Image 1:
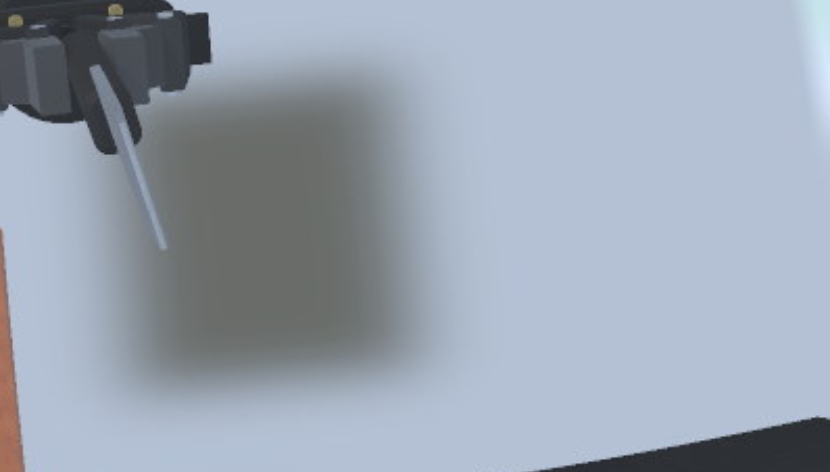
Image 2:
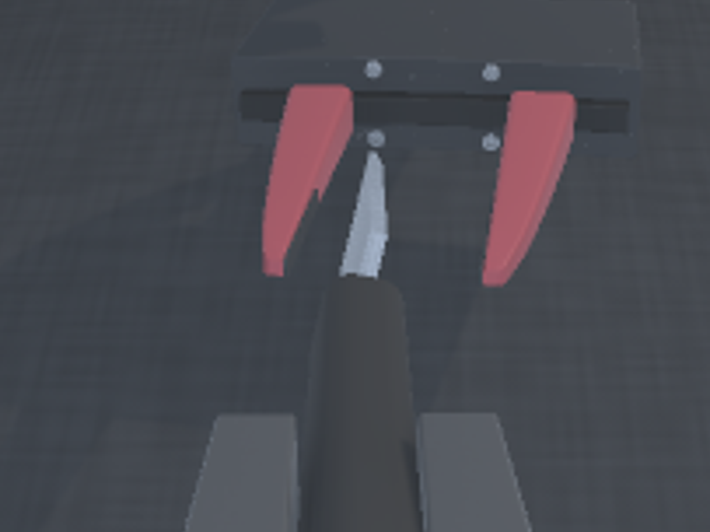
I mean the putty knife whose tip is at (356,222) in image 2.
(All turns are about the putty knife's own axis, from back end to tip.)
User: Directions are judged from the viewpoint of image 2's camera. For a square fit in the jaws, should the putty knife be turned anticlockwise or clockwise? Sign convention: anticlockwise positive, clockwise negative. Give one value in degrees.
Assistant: 13
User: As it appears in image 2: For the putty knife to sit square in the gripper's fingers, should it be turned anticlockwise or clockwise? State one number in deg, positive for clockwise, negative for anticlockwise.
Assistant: -13
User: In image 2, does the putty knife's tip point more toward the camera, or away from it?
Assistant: Away
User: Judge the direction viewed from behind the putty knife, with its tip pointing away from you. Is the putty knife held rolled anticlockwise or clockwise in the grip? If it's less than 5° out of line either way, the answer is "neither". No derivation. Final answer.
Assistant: Clockwise
